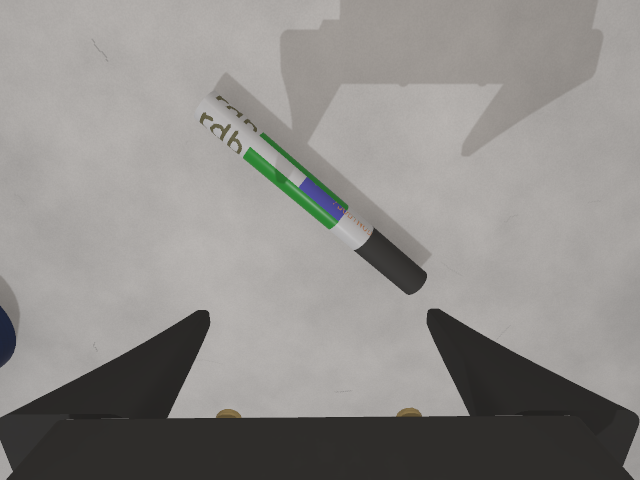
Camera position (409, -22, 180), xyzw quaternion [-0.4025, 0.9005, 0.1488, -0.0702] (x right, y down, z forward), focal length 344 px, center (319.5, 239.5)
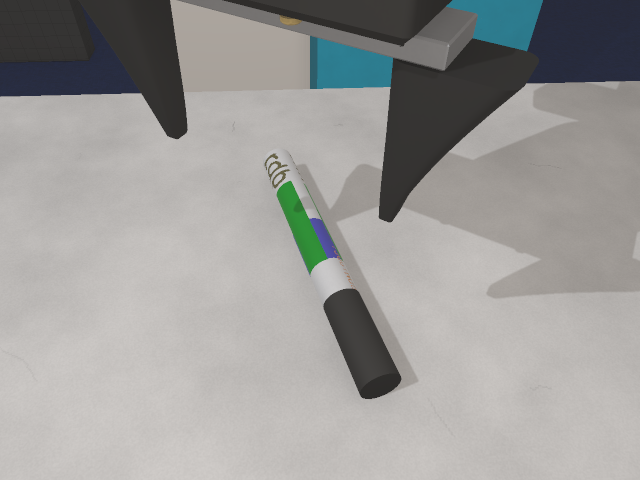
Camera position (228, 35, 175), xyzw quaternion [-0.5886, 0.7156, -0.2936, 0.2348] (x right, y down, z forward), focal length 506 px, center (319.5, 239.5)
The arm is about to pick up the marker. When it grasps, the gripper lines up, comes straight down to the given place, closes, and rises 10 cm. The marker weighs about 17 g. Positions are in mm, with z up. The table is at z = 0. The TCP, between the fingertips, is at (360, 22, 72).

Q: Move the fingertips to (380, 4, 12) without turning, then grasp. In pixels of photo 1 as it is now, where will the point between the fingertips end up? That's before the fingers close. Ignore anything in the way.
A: (319, 203)

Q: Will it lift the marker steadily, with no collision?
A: No.

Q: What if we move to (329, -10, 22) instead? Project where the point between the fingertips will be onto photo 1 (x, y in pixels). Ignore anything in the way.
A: (408, 265)

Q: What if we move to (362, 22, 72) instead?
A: (313, 312)

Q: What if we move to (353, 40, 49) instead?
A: (298, 322)

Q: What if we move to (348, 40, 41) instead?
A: (306, 319)
